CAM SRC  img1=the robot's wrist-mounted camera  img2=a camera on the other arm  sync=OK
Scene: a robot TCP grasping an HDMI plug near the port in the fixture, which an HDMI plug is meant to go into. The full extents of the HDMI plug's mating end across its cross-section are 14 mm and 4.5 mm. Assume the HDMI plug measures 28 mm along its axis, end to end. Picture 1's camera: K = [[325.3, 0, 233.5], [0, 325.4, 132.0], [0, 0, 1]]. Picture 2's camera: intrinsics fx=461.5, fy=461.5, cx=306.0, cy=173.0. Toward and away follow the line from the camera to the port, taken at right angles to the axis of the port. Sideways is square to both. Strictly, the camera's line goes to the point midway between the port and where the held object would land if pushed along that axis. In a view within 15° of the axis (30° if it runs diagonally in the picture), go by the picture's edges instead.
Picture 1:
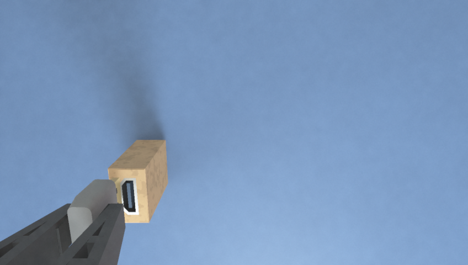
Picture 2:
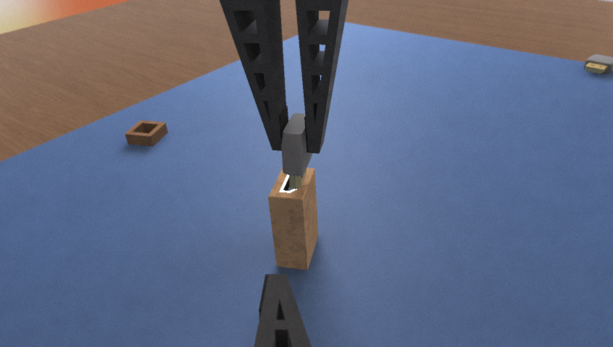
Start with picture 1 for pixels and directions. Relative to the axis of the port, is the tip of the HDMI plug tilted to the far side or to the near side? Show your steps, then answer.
If it were straight, the HDMI plug would be seen about 32° from end-on
It's seen about 34° from end-on
Its rear end leans 34 - 32 = 2° to the far side, so its tip points to the near side
Answer: near side

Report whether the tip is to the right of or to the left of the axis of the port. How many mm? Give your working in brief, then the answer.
Tip at (115, 193), port at (128, 196)
Gap along the axis ≈ 3.2 mm
Pushed straight in, it lands at (118, 189)
Its miss has a component of 12.2 px left
Scale that way ≈ 2.44 px/mm
Offset = 12.2 / 2.44 = 5.0 mm
Answer: left, 5.0 mm

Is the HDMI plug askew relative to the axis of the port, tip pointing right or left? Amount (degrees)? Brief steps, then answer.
Tip at (115, 193)
20 mm back along its center line: (93, 219)
If it were straight, that would be at (95, 218)
The difference has a component of 1.7 px left
At about 2.95 px/mm, that's 1.7 / 2.95 = 0.6 mm
Its rear end leans asin(0.6 / 20) = 2° that way, so its tip points right
Answer: right, 2 degrees
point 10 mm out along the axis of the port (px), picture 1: (120, 208)
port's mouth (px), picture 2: (292, 181)
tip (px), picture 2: (298, 180)
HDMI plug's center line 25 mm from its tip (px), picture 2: (297, 129)
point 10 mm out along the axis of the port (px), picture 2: (290, 162)
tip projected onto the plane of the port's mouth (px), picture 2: (299, 186)
